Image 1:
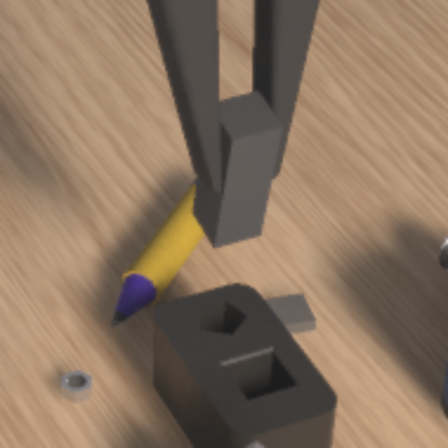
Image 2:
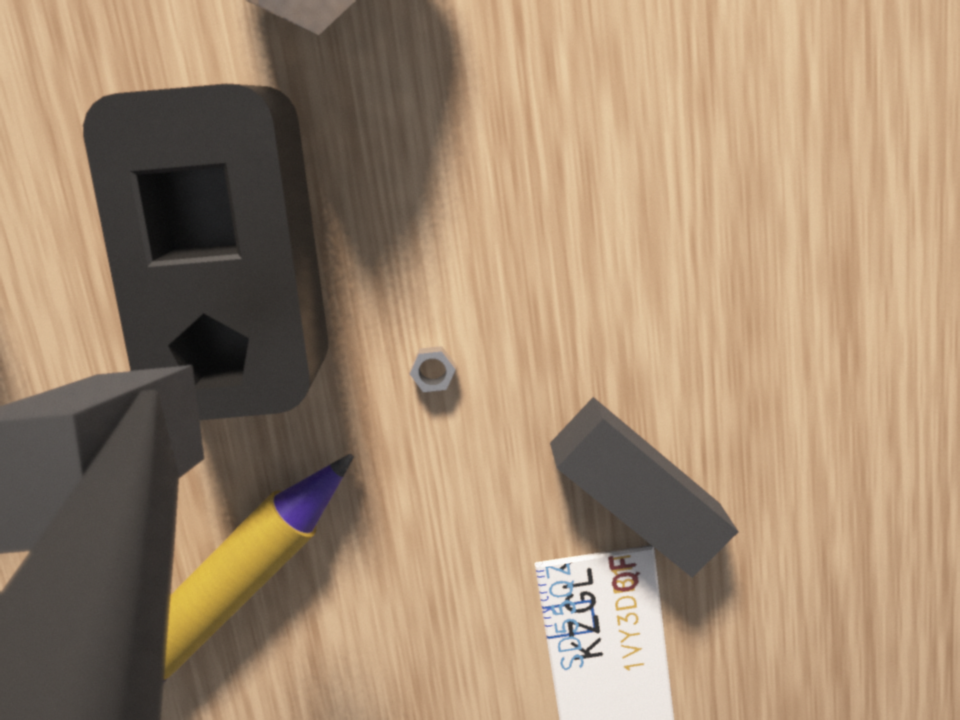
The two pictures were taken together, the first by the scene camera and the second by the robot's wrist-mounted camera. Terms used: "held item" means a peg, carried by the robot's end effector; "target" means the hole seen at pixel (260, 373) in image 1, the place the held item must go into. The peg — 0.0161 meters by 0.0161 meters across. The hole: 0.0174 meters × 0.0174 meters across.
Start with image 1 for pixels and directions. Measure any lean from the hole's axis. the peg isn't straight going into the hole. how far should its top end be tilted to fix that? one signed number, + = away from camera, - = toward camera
+7.7°
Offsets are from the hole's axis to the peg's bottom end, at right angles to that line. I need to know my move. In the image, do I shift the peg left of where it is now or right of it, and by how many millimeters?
Right of it, 14 mm
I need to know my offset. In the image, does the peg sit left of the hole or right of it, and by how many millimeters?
Left of it, 14 mm
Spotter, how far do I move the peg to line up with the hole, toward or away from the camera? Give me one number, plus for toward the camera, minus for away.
+26 mm
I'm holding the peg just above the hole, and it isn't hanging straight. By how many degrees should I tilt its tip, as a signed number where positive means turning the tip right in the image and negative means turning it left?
4.9°
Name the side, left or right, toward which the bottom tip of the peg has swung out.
left
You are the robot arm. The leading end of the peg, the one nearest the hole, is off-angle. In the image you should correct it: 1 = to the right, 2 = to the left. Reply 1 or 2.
1
